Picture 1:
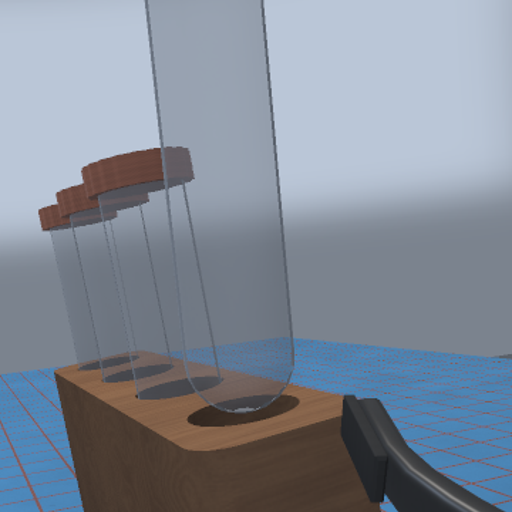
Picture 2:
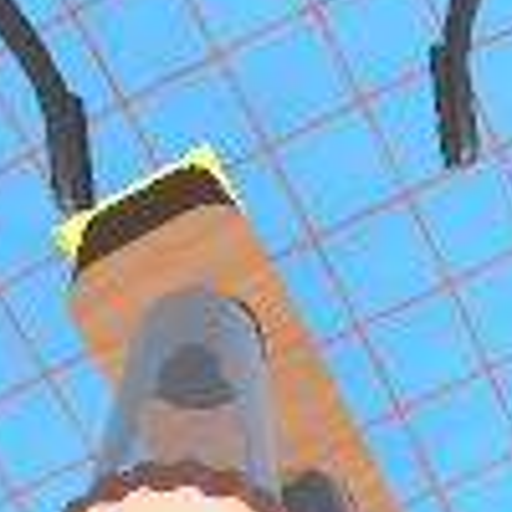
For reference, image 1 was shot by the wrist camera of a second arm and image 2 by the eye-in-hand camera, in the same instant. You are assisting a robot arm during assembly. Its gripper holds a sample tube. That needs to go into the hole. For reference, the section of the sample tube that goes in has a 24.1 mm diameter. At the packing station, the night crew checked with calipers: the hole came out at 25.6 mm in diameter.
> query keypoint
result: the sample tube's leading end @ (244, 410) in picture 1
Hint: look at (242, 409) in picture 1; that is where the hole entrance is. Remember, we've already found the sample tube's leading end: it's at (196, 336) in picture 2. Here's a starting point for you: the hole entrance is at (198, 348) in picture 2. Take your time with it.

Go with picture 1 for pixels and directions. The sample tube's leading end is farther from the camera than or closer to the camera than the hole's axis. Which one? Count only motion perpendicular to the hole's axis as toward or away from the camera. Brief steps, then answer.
Picture 1: tip at (244, 410), hole at (242, 409)
Picture 2: tip at (196, 336), hole at (198, 348)
Let g be the gap along the axis, d the offset away from picture 1's camera, and s the offset to the right in picture 1
s ≈ 0.2 mm
In picture 1 it looks -0.2 mm out along the axis: 0.97 g + 0.23 d = -0.2
In picture 2 it looks -2.3 mm out along the axis: 0.26 g + 0.96 d - 0.13 s = -2.3
Solving: g = 0.4 mm, d = -2.5 mm
=> Closer
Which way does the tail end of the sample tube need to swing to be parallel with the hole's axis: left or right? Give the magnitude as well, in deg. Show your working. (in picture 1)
Tip at (244, 410)
50 mm back along its center line: (221, 181)
If it were straight, that would be at (202, 184)
The difference has a component of 19.2 px right
At about 4.73 px/mm, that's 19.2 / 4.73 = 4.1 mm
Its tail end leans asin(4.1 / 50) = 5° that way, so its tip points left
=> 5° left
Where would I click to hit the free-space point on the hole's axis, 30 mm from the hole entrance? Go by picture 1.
(218, 278)
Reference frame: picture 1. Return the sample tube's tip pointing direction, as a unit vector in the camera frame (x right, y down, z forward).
[0.11, 0.99, 0.13]
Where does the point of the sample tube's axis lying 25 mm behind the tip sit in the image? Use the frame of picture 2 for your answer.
(193, 372)
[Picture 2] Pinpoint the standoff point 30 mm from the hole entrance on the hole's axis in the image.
(210, 393)
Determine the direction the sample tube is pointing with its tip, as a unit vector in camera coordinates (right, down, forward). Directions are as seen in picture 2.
[0.01, -0.35, 0.94]
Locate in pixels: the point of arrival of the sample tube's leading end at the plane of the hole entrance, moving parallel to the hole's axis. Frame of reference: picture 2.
(196, 336)
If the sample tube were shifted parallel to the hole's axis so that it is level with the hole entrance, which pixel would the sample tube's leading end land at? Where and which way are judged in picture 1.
(244, 412)
